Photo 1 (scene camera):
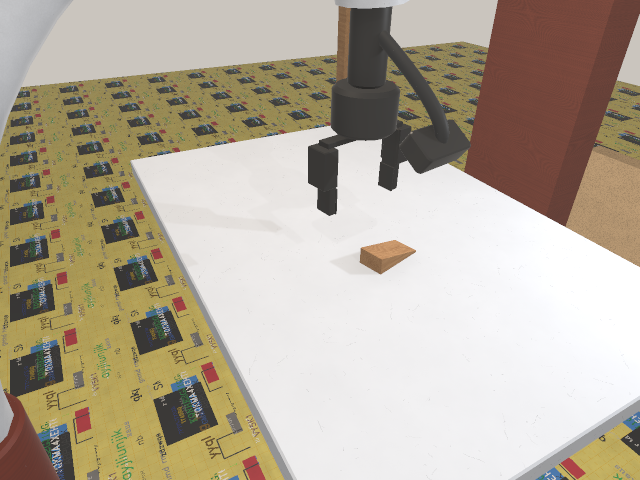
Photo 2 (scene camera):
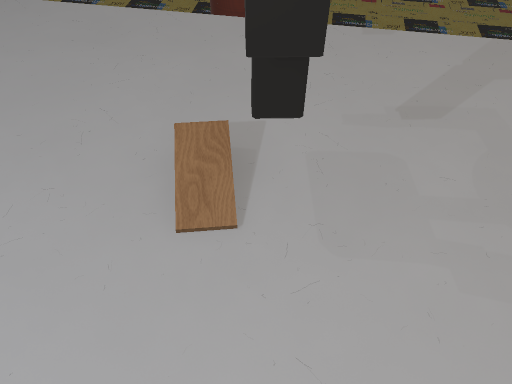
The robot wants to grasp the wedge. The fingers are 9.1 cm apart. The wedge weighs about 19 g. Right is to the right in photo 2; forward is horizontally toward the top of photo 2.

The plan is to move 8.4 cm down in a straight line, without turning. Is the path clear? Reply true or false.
false
